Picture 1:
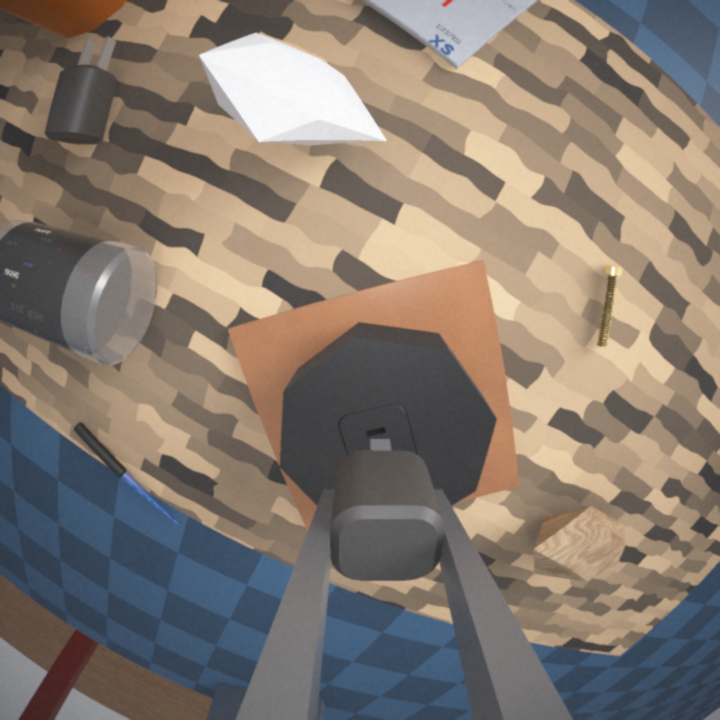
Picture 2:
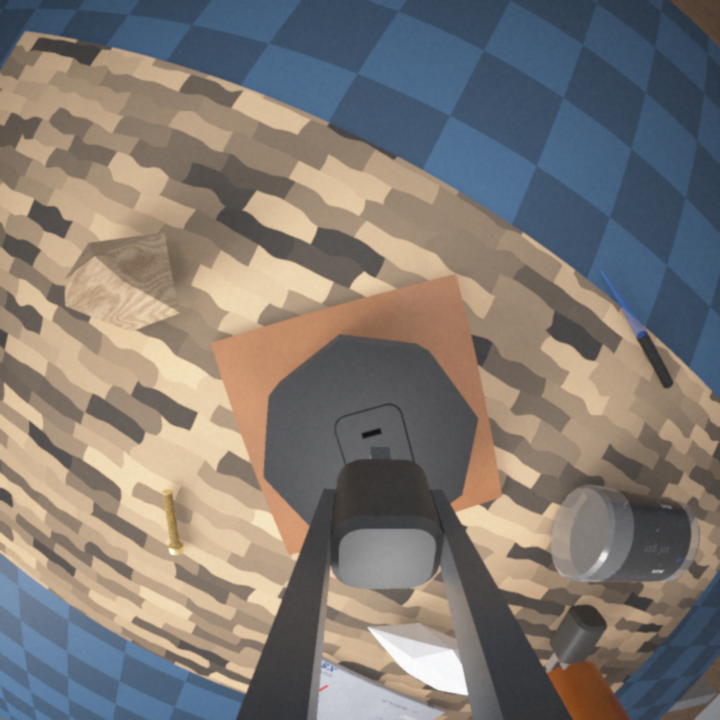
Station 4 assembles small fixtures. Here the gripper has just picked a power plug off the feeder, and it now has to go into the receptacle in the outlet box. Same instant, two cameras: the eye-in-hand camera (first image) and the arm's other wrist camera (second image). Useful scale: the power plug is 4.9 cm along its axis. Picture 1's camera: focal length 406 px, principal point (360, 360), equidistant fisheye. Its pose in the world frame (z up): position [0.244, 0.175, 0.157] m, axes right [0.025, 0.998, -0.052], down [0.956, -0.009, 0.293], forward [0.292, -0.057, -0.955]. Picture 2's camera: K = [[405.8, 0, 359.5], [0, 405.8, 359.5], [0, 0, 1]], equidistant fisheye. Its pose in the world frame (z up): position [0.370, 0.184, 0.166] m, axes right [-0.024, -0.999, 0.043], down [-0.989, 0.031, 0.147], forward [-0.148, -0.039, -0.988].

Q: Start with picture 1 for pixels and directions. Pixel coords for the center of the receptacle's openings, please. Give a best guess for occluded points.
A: (380, 446)
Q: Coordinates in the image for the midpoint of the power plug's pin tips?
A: (379, 457)
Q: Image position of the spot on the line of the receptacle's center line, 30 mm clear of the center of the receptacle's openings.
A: (379, 495)
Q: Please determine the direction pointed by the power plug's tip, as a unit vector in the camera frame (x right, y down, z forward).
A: [0.00, -0.22, 0.98]
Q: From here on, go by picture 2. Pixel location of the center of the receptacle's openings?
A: (376, 449)
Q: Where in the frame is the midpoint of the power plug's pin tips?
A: (379, 465)
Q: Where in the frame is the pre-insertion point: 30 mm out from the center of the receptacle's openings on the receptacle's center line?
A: (384, 485)
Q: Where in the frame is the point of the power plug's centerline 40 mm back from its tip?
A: (385, 536)
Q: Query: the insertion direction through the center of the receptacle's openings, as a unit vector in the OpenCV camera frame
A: [-0.04, -0.15, 0.99]
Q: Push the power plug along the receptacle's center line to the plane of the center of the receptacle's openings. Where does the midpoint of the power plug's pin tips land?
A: (376, 453)
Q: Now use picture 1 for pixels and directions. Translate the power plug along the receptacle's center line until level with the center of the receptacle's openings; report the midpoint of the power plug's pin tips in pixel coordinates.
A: (379, 442)
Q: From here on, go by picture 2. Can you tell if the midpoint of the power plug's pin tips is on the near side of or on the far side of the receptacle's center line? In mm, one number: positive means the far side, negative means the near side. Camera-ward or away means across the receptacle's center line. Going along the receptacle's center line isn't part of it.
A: 1.8
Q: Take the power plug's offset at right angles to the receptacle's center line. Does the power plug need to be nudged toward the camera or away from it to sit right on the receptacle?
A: Toward it
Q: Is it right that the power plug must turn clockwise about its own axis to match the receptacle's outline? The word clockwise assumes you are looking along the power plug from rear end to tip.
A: No
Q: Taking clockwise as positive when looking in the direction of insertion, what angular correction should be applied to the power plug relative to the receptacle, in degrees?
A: -16°
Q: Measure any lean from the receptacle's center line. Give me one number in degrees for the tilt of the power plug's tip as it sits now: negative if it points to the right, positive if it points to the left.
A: -4°
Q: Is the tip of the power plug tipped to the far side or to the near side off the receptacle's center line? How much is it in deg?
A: Near side, 4 degrees
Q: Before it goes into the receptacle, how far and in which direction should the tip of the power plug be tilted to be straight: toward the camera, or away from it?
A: 4° away from the camera
